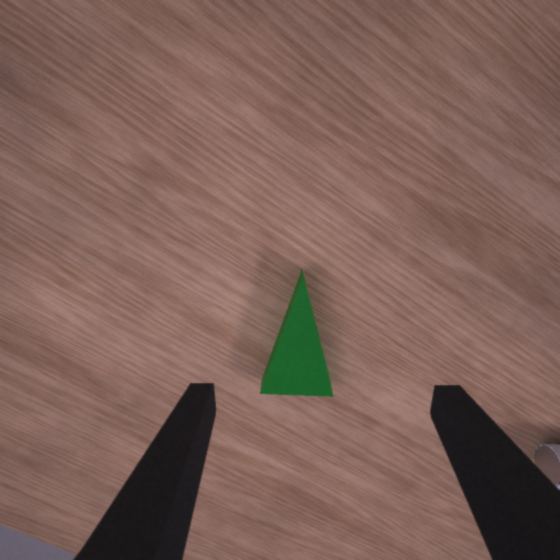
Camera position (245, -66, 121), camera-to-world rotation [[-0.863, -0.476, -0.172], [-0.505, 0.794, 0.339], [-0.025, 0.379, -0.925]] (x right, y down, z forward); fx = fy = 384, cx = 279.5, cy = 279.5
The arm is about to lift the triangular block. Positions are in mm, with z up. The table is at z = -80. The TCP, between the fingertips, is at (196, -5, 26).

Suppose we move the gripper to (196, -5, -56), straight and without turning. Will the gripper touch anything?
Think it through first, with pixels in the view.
Path of the gripper's tip: (322, 397) to (310, 289)
Height above the table: 106 mm to 24 mm
Nothing is in the way.
Answer: No

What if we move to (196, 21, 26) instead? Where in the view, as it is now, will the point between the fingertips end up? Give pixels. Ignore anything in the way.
(280, 450)

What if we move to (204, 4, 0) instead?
(285, 358)

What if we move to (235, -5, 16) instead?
(215, 324)

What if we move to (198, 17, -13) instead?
(283, 369)

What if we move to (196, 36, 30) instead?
(257, 490)

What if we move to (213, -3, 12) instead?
(273, 352)

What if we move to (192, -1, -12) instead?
(319, 344)

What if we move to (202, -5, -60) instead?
(299, 281)
